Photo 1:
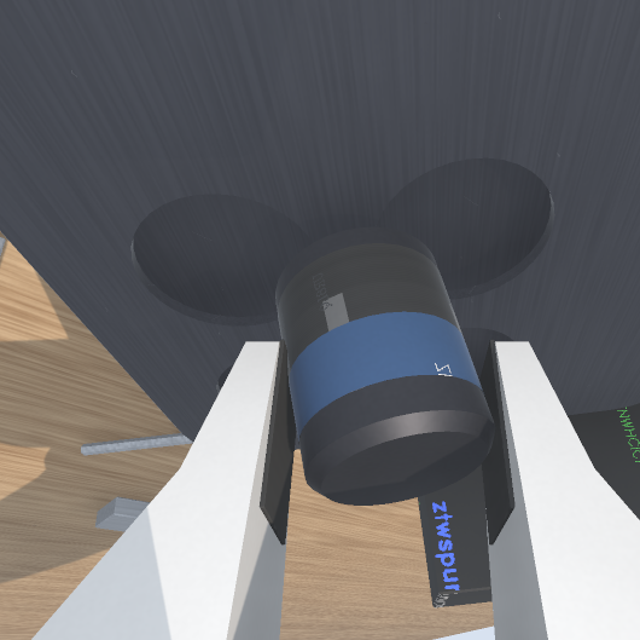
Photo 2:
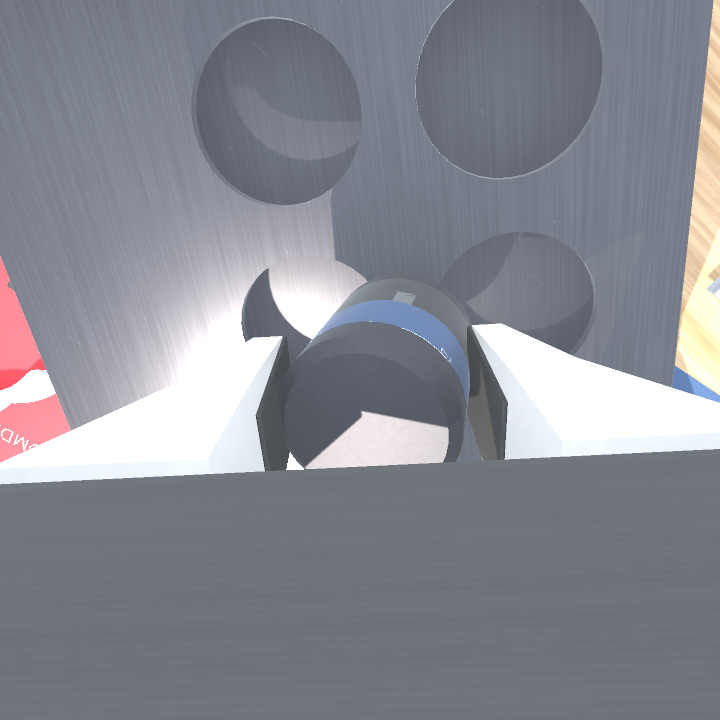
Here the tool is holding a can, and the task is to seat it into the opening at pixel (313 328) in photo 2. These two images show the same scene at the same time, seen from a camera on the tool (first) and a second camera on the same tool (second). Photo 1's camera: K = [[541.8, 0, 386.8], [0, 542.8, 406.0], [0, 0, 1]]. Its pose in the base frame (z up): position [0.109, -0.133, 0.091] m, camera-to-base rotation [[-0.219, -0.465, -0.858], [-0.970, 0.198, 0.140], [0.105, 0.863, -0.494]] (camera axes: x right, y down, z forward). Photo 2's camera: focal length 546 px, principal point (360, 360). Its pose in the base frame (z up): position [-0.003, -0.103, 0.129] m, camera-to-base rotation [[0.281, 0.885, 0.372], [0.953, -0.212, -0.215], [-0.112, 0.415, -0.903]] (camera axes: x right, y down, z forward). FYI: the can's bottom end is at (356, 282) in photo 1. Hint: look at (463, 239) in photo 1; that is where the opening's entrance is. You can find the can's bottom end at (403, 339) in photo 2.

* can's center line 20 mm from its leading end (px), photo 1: (380, 376)
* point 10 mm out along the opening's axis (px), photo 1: (472, 279)
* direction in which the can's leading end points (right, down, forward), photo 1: [-0.22, -0.85, 0.47]
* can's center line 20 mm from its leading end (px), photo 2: (385, 380)
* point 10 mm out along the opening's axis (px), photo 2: (304, 346)
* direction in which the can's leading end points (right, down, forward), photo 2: [0.23, -0.40, 0.89]
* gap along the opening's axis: 8 mm
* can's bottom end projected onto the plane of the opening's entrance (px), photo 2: (405, 325)
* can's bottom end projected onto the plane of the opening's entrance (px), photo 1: (352, 249)
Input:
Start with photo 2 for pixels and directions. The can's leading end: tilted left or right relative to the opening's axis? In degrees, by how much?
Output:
7° right
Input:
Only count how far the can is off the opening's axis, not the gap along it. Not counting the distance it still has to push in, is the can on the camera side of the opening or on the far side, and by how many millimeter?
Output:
On the camera side, 8 mm.
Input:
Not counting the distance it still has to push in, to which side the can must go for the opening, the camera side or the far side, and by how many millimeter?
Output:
To the far side, 8 mm.
